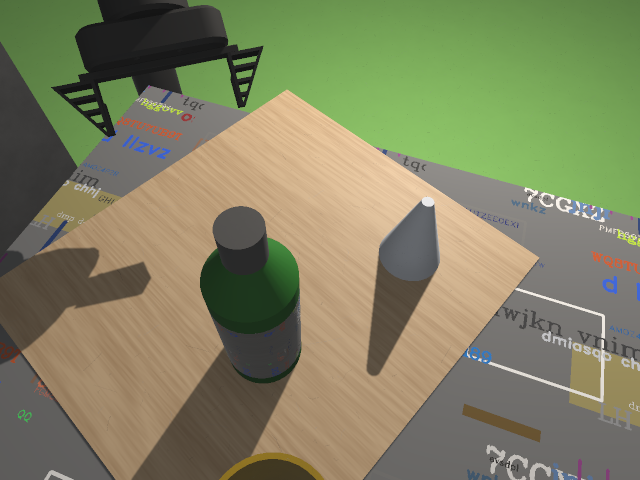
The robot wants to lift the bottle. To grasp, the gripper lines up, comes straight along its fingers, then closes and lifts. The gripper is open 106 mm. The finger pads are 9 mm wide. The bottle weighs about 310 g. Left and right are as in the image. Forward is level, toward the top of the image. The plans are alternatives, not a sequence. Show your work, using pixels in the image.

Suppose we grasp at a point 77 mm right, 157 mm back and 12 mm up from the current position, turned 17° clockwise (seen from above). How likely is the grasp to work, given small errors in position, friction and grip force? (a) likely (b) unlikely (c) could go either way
Open fingertips: (170, 279) and (331, 272)
Their height above the table: 115 mm
Way in: clear.
The fingers overlap it by 27 mm from their tips.
Width at the pads: 60 mm
Once gripped, the pads press on it about 10° from head-on.
Weight: about 310 g
Center of mass: (257, 311)
The pads can hold that.
Answer: a

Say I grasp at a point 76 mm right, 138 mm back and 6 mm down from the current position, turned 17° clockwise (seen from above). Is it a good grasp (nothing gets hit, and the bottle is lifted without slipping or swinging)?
Open fingertips: (179, 266) and (329, 261)
Their height above the table: 97 mm
Way in: clear.
The fingers overlap it by 10 mm from their tips.
They meet a corner or a slope.
That's too steep for friction to hold.
Answer: No
